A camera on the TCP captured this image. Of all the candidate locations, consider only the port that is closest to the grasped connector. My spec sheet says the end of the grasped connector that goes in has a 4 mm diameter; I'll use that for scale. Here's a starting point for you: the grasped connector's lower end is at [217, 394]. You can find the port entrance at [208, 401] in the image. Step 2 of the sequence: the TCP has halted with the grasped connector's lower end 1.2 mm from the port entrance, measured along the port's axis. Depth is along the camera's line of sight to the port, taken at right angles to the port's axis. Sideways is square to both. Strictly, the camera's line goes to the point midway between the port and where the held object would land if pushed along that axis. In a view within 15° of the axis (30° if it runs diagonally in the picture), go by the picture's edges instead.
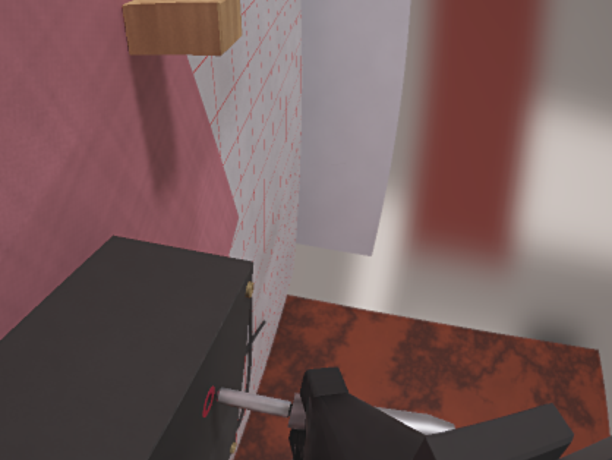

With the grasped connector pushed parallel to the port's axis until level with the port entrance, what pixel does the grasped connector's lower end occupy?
[213, 393]

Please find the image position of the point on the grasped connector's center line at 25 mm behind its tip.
[320, 415]

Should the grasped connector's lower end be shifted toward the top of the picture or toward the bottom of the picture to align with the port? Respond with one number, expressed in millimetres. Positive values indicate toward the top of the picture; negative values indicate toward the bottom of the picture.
-2

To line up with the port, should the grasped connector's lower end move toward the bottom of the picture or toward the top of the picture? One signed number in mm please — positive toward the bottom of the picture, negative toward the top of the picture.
2

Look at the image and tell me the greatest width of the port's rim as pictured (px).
19

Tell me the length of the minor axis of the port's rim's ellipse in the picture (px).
4

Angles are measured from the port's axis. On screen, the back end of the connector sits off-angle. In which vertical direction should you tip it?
Down
